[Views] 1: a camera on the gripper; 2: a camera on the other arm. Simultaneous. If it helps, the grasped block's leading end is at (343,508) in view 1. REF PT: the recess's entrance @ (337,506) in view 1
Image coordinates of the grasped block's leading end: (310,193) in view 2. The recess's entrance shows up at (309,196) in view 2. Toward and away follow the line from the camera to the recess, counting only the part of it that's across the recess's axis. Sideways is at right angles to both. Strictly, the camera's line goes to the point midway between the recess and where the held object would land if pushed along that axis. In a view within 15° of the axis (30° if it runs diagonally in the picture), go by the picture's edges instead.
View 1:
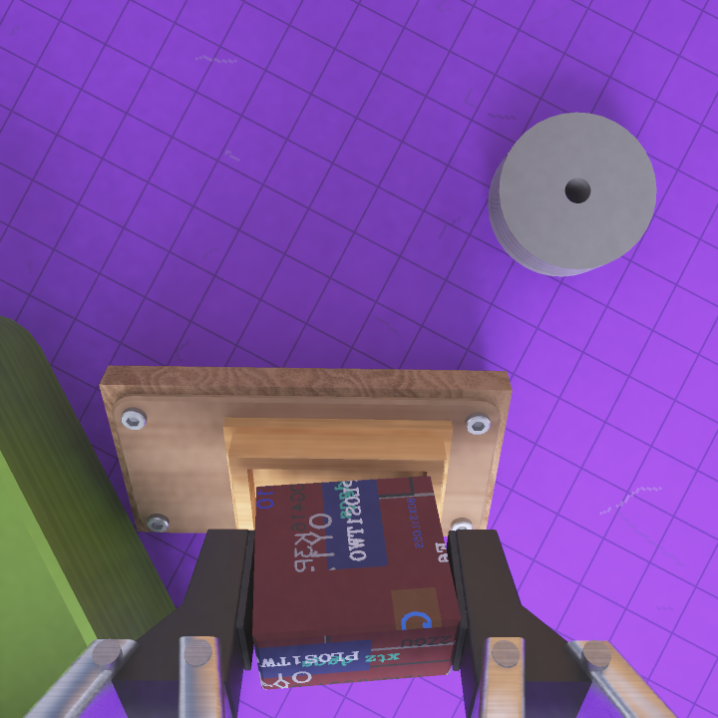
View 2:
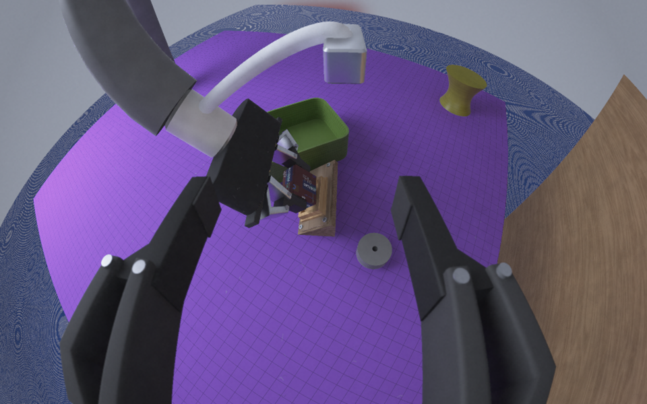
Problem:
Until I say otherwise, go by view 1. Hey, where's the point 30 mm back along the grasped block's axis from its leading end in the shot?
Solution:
(355,638)
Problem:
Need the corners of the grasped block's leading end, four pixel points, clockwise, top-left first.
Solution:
(260,486), (425,475), (419,528), (267,538)
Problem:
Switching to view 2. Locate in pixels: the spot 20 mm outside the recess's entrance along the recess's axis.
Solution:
(298,188)
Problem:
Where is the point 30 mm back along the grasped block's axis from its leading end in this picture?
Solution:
(290,183)
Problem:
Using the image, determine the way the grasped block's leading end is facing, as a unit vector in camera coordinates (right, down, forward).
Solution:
[0.68, 0.34, 0.65]
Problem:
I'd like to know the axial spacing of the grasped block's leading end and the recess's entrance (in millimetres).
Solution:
6 mm
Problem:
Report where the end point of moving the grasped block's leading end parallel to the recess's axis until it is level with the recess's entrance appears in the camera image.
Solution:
(313,195)
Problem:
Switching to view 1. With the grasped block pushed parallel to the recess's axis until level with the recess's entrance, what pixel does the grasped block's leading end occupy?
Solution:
(344,486)
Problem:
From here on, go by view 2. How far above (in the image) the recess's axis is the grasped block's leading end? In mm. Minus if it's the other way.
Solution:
3
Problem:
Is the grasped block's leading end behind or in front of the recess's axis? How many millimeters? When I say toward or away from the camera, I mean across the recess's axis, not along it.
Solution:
in front, 6 mm
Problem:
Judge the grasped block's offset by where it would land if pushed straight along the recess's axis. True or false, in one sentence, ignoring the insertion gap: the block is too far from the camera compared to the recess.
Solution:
False, it is not too far from the camera.
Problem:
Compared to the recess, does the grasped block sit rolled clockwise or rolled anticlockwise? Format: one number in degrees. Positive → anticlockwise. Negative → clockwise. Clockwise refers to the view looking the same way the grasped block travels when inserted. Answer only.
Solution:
0
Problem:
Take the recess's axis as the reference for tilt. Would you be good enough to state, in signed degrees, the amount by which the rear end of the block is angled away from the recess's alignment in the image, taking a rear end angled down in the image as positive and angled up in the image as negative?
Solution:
+7°
